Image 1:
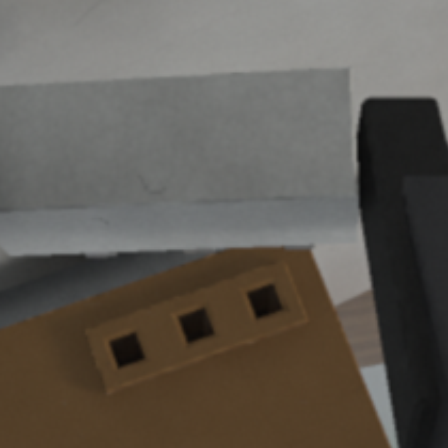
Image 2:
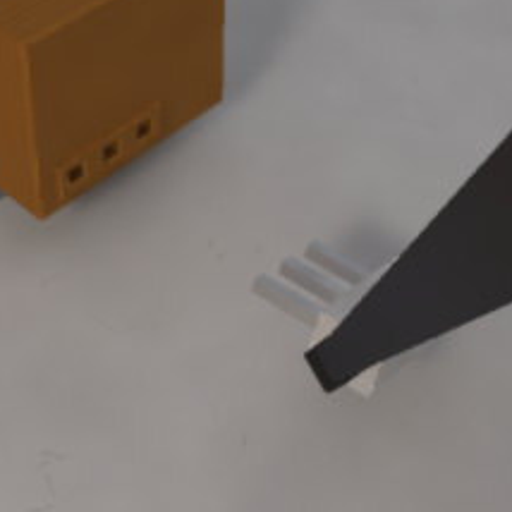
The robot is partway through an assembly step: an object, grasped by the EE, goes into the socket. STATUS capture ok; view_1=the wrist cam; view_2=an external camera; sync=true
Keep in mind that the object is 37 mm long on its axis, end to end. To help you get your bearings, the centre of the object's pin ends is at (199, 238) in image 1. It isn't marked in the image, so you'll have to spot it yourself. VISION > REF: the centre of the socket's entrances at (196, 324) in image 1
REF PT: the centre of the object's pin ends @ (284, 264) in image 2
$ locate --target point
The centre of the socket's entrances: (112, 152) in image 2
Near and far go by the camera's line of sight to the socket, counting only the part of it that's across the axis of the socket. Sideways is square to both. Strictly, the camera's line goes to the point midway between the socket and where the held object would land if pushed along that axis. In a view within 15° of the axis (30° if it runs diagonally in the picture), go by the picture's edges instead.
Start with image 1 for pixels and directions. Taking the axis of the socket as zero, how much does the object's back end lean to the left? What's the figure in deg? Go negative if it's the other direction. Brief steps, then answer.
Leading end at (199, 238)
30 mm back along its center line: (168, 161)
If it were straight, that would be at (204, 158)
The difference has a component of 35.5 px to the left
At about 9.99 px/mm, that's 35.5 / 9.99 = 3.6 mm
Its back end leans asin(3.6 / 30) = 7° that way, so its leading end points to the right
So: 7

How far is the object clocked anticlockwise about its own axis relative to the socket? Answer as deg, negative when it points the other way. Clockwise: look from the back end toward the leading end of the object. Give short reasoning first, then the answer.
Across its leading end, its midline runs from (87, 243) to (314, 234)
Matched to the socket, that would run from (93, 279) to (306, 197)
So it's rolled about 20° clockwise
So: -20

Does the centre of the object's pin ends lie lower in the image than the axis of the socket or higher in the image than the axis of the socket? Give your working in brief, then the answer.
Leading end at (199, 238), socket at (196, 324)
Gap along the axis ≈ 59.4 mm
Pushed straight in, it lands at (194, 336)
Its miss has a component of 11.6 px toward the bottom of the picture
Scale that way ≈ 6.03 px/mm
Offset = 11.6 / 6.03 = 1.9 mm
So: Lower

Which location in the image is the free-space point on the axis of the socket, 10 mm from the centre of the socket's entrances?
(196, 311)

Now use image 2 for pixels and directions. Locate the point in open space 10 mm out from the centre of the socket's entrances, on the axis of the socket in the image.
(139, 170)

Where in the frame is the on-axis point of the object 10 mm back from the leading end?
(318, 284)

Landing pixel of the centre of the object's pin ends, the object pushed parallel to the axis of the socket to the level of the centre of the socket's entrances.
(115, 145)
